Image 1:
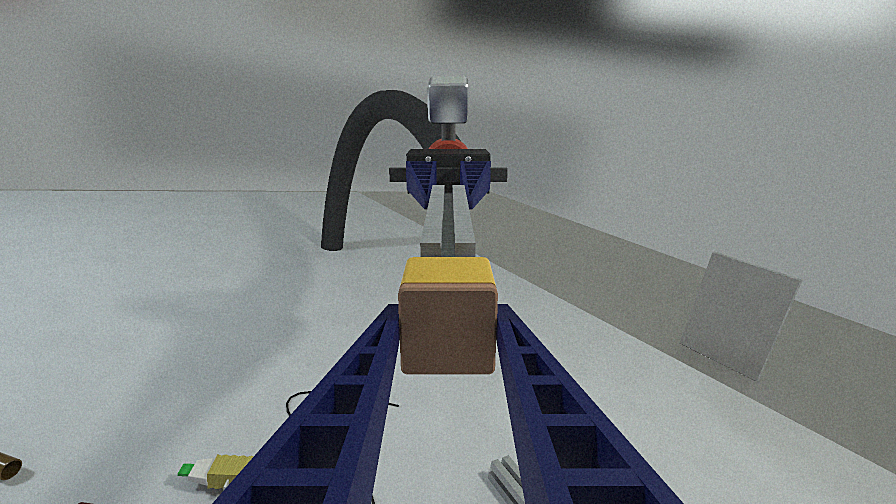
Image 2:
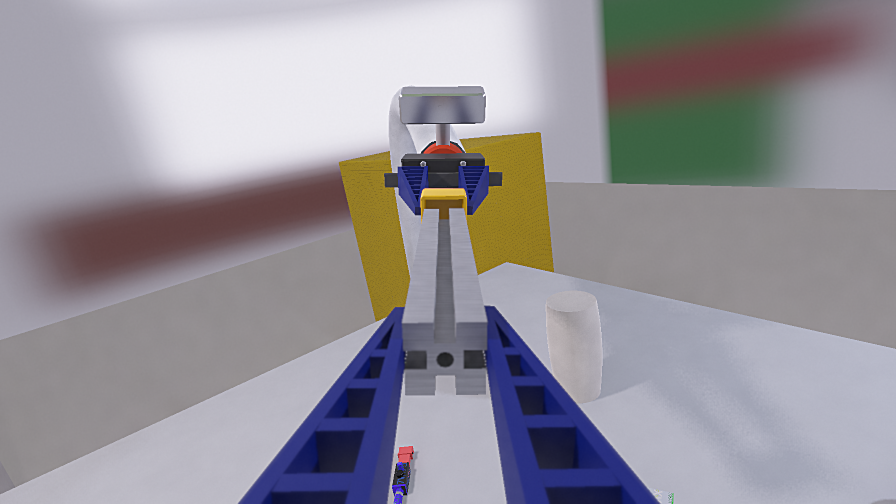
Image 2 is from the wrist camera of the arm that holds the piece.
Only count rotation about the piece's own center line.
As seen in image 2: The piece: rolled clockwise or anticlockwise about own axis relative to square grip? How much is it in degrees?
0°
